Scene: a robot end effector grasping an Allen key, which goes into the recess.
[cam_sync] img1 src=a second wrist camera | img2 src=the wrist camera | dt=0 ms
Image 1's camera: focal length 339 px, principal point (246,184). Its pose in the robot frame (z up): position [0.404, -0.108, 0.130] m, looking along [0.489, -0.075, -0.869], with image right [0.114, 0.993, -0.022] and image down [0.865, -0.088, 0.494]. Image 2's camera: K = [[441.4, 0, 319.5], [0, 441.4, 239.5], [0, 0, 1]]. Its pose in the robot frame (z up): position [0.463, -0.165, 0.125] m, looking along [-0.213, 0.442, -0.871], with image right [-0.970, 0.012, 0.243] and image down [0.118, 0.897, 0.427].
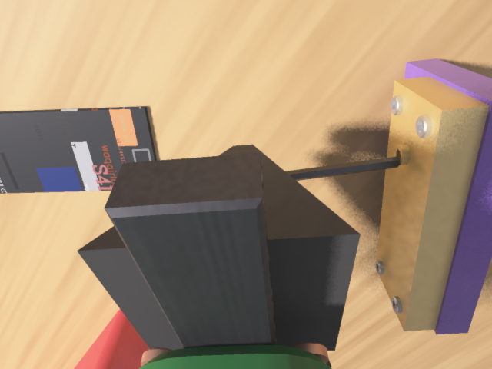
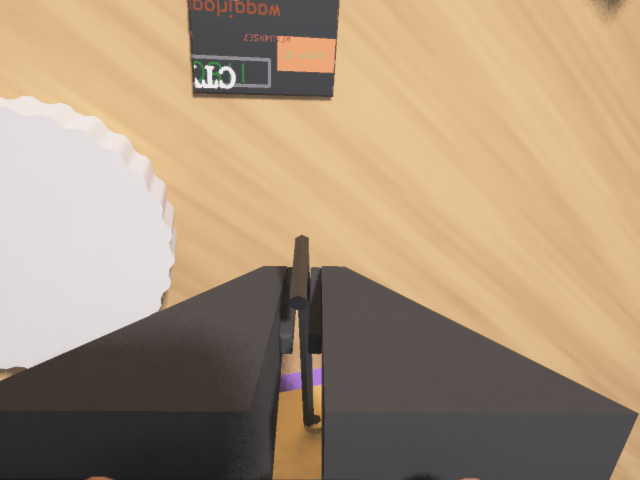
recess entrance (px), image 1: (398,154)
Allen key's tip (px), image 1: (397,161)
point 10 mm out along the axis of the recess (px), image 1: (360,158)
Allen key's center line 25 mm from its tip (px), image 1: (305,174)
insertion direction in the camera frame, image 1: [0.99, -0.09, -0.08]
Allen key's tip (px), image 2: (308,422)
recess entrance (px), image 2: (315,419)
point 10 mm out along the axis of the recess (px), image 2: (314,390)
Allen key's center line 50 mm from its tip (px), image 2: (302,254)
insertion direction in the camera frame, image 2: [0.01, 0.90, 0.44]
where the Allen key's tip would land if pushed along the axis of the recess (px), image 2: (308,422)
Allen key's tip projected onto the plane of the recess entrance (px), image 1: (398,161)
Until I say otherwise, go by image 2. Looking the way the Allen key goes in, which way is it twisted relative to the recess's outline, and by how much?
Clockwise, 14°
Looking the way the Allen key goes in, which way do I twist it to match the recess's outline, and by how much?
Counterclockwise, 14°
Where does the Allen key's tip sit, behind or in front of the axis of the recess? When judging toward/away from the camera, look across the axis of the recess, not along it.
in front
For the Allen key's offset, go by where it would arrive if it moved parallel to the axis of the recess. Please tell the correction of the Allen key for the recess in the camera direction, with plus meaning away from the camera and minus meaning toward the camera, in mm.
+1.0 mm
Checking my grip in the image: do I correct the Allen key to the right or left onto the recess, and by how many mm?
Right, 1.6 mm
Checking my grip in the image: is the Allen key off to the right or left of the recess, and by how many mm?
Left, 1.6 mm
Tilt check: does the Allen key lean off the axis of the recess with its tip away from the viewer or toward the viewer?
away
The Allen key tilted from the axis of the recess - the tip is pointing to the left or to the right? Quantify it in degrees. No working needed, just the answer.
0 deg
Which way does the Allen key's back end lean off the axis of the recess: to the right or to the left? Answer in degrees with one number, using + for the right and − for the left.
0
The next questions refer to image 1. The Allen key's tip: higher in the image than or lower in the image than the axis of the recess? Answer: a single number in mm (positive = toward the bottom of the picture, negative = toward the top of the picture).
+1.9
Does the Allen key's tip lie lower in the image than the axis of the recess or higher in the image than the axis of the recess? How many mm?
lower, 1.9 mm
